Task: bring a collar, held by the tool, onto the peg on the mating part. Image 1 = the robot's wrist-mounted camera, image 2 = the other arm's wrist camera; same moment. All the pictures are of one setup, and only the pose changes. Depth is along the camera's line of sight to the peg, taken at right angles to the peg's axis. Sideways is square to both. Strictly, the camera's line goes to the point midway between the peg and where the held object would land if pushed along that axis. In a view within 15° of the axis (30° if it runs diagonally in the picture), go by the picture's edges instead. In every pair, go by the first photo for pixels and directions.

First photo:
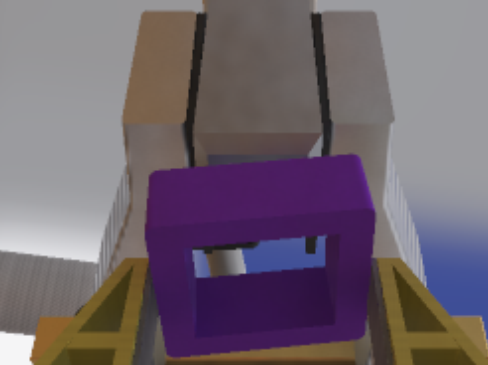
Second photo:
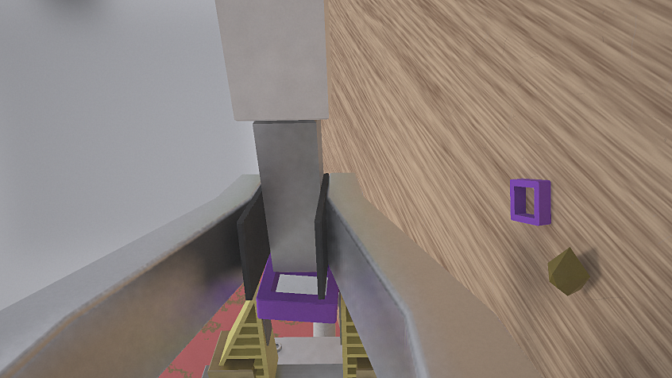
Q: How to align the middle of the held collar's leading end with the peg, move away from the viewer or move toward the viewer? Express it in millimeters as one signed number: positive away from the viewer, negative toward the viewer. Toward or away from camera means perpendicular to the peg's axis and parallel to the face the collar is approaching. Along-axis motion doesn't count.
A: -3.7

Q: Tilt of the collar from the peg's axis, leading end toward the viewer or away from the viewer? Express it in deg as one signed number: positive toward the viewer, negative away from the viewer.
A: -1

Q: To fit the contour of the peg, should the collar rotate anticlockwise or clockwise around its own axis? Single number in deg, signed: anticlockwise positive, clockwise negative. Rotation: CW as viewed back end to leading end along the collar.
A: -2

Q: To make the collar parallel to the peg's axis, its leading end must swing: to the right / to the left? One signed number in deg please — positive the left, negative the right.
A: -5

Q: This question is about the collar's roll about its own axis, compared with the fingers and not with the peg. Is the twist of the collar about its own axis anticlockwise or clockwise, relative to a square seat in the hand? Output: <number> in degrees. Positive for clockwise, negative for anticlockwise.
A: -2
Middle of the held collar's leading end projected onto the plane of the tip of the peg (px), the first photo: [258, 206]
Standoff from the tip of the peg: 3.8 mm

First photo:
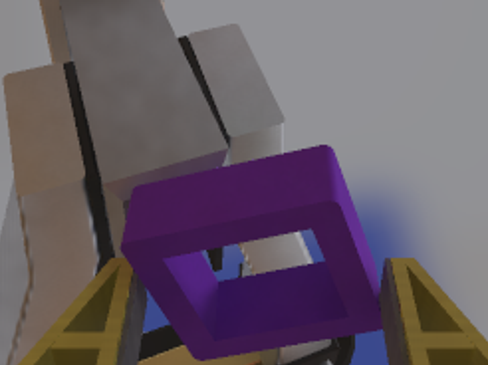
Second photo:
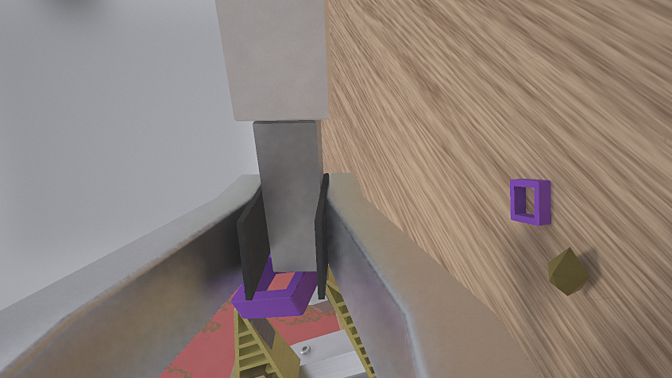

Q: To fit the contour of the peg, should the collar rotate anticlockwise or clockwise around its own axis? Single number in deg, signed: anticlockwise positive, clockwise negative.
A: -17

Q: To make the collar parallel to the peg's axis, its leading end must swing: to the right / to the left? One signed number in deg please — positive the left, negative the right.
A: 21

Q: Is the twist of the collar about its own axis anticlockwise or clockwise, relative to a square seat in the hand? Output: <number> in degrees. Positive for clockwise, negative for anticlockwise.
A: -17
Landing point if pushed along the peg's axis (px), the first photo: [245, 197]
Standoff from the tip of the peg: 5.8 mm

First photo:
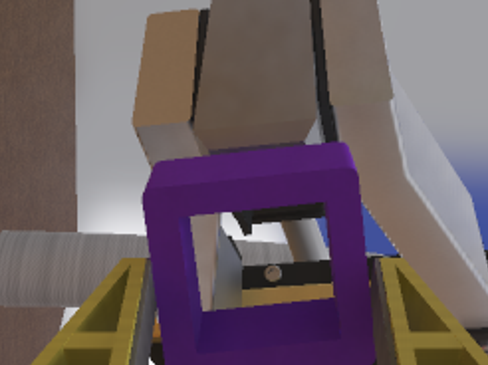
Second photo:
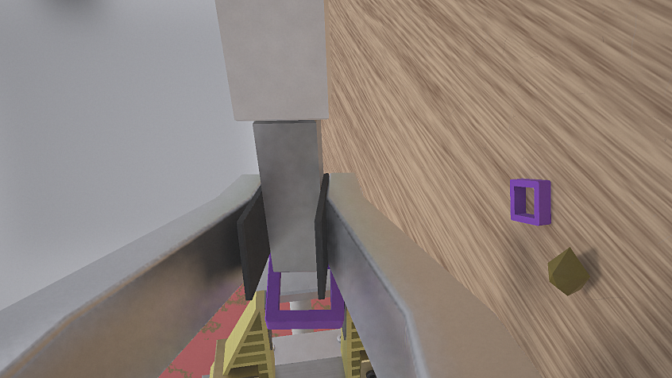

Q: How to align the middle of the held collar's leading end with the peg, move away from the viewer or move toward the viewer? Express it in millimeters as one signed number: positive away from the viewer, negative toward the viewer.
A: -5.0

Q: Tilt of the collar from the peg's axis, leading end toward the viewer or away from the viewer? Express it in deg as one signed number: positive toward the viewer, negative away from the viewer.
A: -28

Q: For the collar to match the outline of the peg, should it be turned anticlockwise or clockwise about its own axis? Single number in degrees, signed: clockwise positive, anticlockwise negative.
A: -3

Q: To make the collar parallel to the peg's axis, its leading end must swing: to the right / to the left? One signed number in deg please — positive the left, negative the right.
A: -1

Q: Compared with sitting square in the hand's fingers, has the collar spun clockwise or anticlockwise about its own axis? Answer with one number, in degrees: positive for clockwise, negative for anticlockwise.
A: -6
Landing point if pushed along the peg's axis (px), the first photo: [262, 199]
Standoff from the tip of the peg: 7.0 mm

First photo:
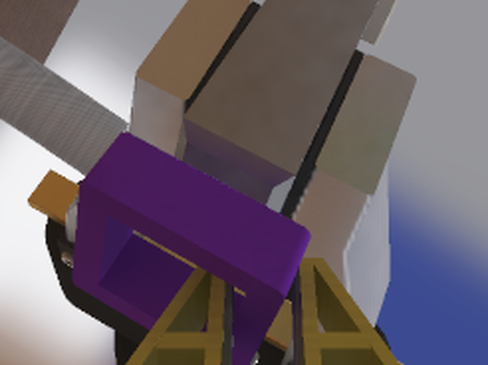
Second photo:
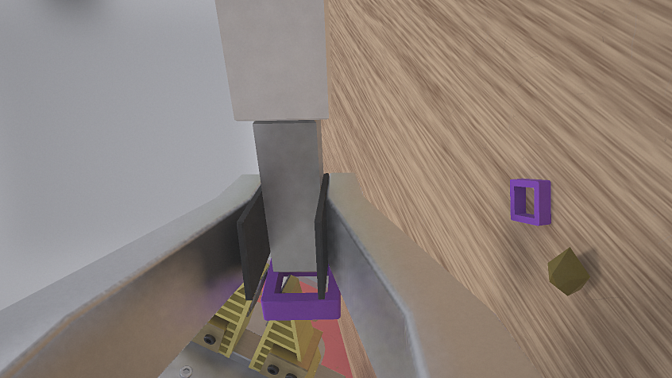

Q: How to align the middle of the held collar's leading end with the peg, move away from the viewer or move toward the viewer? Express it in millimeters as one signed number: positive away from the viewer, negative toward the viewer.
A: -0.2

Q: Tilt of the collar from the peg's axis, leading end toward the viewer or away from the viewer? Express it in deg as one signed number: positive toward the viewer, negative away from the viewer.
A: 0

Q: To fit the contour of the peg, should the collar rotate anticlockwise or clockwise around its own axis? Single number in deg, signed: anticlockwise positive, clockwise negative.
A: 0

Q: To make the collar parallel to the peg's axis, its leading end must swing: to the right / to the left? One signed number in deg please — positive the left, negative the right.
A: 0

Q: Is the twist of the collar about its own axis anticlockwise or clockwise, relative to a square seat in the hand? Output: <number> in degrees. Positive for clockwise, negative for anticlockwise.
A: 14
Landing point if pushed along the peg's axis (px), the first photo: [220, 192]
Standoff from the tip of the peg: 6.9 mm
